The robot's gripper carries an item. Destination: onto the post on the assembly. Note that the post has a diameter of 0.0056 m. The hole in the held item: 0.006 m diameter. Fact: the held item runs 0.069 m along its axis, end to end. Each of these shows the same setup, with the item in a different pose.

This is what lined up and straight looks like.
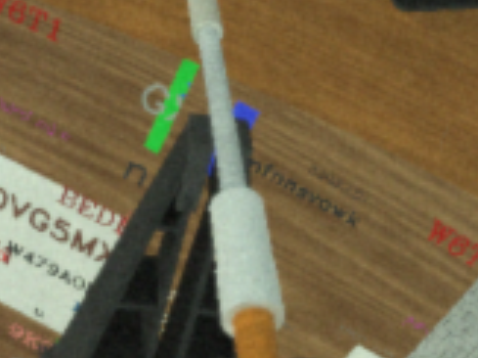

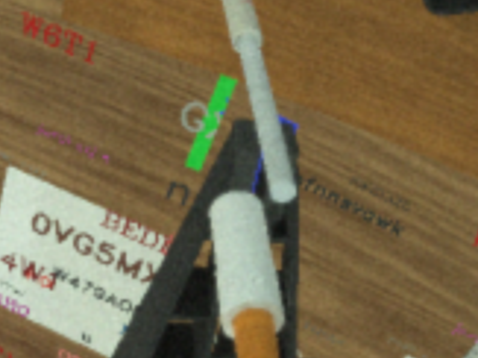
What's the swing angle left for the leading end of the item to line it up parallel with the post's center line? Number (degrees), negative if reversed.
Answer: 0

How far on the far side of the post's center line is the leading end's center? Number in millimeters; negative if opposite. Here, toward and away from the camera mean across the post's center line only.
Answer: 0.3

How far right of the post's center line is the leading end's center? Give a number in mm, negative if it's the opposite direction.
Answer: -10.8
